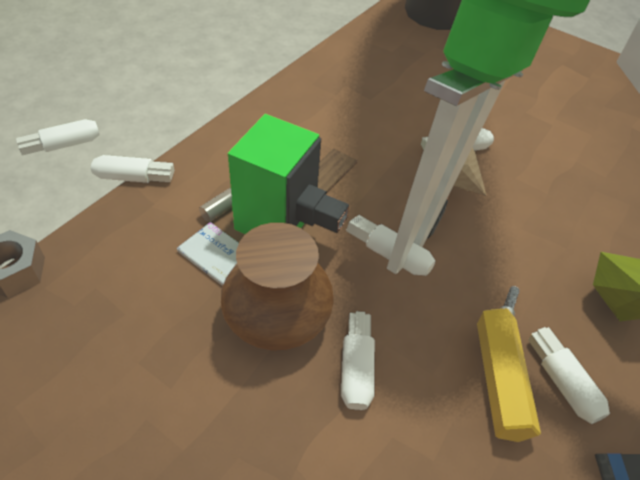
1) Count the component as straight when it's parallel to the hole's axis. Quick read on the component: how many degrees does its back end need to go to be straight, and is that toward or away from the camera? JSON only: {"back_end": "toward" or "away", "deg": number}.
{"back_end": "away", "deg": 6}
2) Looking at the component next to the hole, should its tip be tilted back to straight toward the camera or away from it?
Its tip should be tilted back toward the camera.
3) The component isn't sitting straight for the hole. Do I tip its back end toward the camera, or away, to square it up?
Away
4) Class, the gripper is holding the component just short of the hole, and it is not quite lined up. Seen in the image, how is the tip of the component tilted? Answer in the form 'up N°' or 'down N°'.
up 7°
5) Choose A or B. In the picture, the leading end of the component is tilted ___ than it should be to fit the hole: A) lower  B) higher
B
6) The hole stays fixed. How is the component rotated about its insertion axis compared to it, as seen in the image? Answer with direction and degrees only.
clockwise 18 degrees
